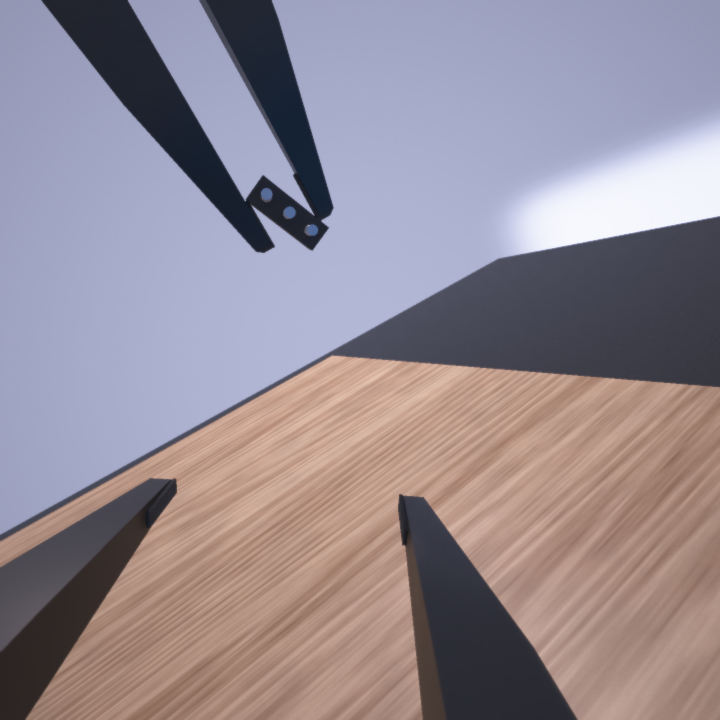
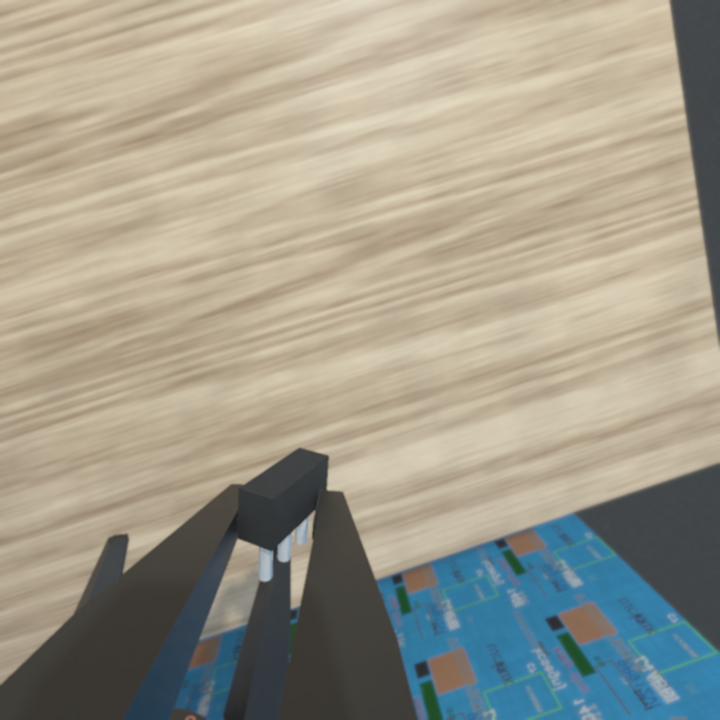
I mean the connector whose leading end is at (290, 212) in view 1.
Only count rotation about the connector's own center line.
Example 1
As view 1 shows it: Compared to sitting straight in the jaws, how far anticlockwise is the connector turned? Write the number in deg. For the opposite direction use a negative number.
23.7
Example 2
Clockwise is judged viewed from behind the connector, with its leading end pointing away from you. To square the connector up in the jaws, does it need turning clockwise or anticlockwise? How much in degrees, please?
Anticlockwise, 23.7°
